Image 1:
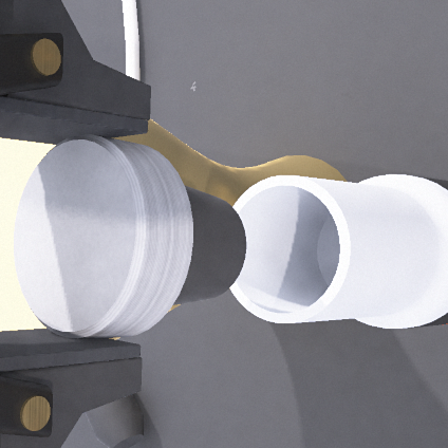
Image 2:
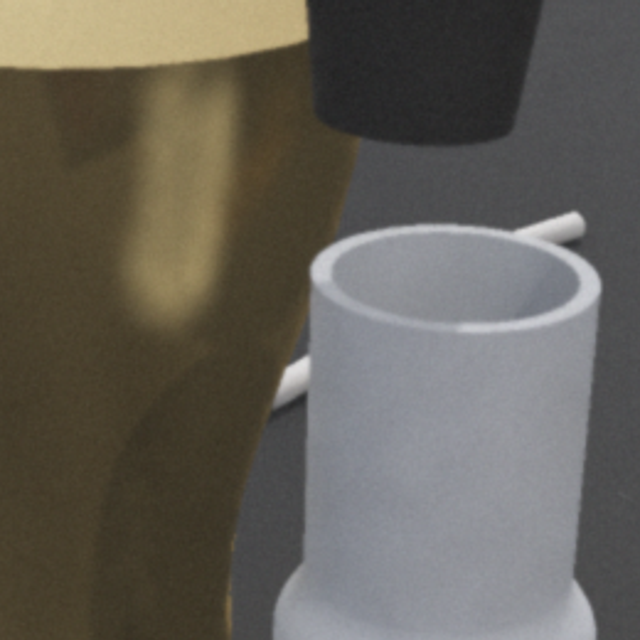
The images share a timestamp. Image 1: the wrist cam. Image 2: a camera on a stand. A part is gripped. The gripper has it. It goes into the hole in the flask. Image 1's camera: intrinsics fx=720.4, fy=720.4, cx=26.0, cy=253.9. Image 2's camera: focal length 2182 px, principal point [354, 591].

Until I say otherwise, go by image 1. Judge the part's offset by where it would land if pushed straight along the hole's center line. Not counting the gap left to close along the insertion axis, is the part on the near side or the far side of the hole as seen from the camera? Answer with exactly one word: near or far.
far
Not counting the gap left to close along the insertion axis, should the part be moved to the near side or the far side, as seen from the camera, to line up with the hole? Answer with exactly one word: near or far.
near
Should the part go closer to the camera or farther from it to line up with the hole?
Closer
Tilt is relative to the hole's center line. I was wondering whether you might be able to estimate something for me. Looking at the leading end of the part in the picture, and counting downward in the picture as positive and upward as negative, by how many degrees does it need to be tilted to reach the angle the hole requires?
-2.6°
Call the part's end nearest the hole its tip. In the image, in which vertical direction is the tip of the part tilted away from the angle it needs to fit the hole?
Down
